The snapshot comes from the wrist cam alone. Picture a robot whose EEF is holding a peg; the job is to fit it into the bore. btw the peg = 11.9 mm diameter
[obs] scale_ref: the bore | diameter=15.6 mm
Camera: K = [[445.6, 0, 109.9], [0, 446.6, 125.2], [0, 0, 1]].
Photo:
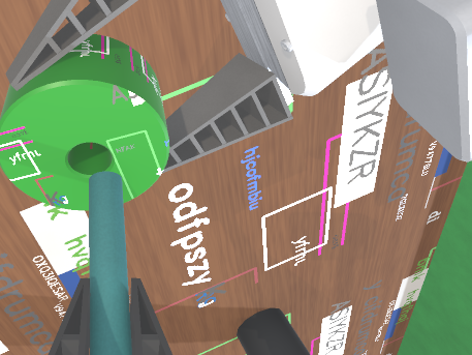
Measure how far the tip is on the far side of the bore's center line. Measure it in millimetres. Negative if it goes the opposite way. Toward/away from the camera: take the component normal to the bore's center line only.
7.6
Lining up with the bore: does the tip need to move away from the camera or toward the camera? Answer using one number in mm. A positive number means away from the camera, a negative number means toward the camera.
-7.6
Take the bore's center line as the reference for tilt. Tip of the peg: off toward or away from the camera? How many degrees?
Toward, 13°
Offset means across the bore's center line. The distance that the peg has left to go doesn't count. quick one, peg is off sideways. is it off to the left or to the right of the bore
to the right
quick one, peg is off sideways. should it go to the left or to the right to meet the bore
to the left
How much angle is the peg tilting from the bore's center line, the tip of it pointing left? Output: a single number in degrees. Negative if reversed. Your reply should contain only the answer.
1
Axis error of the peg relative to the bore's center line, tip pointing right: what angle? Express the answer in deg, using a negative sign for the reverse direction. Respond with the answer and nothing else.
-1
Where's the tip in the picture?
(105, 180)
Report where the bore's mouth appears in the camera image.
(89, 160)
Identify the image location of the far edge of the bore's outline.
(89, 176)
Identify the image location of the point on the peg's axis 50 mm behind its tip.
(110, 330)
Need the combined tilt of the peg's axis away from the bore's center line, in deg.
13 deg
